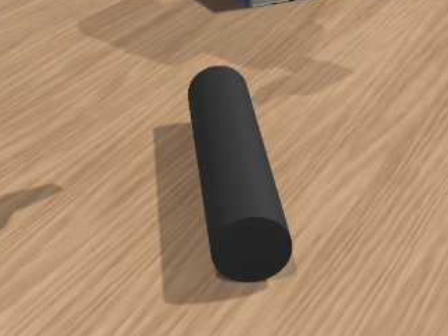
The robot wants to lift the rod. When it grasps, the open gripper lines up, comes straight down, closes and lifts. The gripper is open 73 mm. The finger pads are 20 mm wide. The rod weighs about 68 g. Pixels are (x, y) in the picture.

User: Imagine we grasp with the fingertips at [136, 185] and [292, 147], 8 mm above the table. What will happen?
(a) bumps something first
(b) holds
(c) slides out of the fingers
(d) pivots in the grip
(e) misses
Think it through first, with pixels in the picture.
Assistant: Way in: clear.
The fingers overlap it by 20 mm from their tips.
Width at the pads: 35 mm
Once gripped, the pads press on it about 5° from head-on.
Weight: about 68 g
Center of mass: [231, 159], 8 mm horizontally from the middle of where it's gripped
The pads can hold that.
Answer: b
